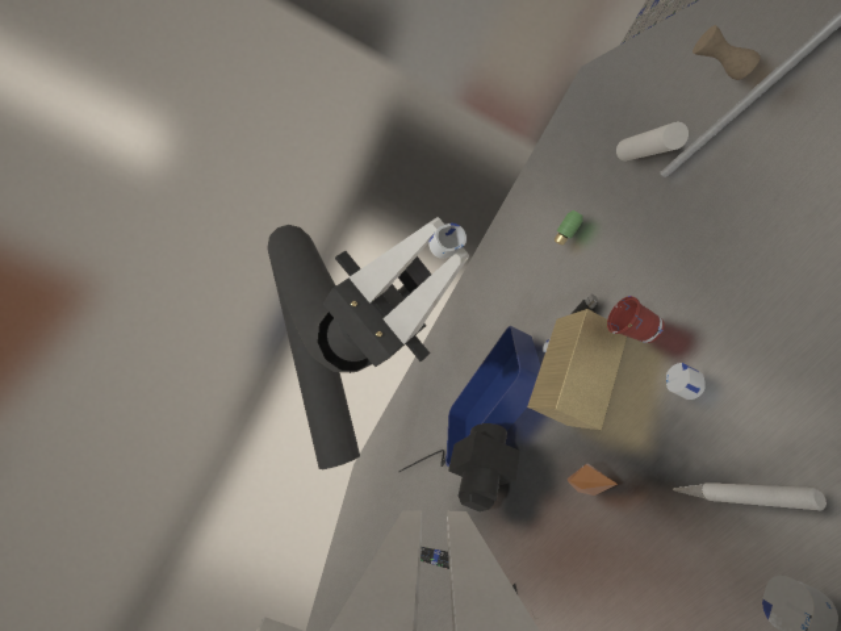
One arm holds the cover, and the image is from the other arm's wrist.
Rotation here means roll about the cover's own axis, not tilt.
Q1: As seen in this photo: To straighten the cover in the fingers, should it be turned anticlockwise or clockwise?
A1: Anticlockwise

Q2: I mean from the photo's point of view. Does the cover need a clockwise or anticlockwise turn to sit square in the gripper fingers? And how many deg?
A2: 16° anticlockwise
